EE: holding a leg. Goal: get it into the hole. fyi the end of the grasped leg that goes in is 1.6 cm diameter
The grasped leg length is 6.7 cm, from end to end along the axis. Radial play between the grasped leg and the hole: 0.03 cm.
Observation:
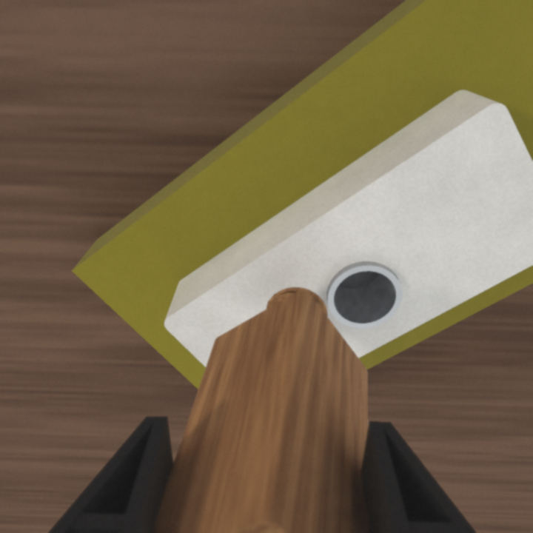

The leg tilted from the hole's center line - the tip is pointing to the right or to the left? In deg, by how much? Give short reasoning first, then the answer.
Tip at (297, 313)
50 mm back along its center line: (271, 478)
If it were straight, that would be at (309, 492)
The difference has a component of 33.7 px to the left
At about 6.31 px/mm, that's 33.7 / 6.31 = 5.3 mm
Its back end leans asin(5.3 / 50) = 6° that way, so its tip points to the right
=> Right, 6°
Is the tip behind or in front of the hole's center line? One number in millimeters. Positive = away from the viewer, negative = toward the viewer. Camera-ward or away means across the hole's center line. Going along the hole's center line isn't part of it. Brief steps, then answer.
Tip at (297, 313), hole at (364, 298)
Gap along the axis ≈ 7.9 mm
Pushed straight in, it lands at (295, 296)
Its miss has a component of 14.0 px toward the viewer
Scale that way ≈ 3.15 px/mm
Offset = 14.0 / 3.15 = 4.4 mm
=> -4.4
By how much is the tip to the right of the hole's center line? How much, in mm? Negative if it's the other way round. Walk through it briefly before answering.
Tip at (297, 313), hole at (364, 298)
Gap along the axis ≈ 7.9 mm
Pushed straight in, it lands at (295, 296)
Its miss has a component of 67.4 px to the left
Scale that way ≈ 3.76 px/mm
Offset = 67.4 / 3.76 = 17.9 mm
=> -17.9
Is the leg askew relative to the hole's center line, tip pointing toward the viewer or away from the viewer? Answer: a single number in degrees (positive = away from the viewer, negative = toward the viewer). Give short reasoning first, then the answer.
Tip at (297, 313)
50 mm back along its center line: (271, 478)
If it were straight, that would be at (309, 492)
The difference has a component of 16.5 px toward the viewer
At about 4.28 px/mm, that's 16.5 / 4.28 = 3.9 mm
Its back end leans asin(3.9 / 50) = 4° that way, so its tip points away from the viewer
=> 4
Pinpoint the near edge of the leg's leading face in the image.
(291, 288)
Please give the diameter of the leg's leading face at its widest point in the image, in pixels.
57 px
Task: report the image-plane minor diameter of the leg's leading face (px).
49 px
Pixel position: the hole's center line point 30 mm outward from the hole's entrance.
(388, 374)
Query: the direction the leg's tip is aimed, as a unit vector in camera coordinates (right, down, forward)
[0.14, -0.42, 0.89]
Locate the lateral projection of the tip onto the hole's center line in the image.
(370, 314)
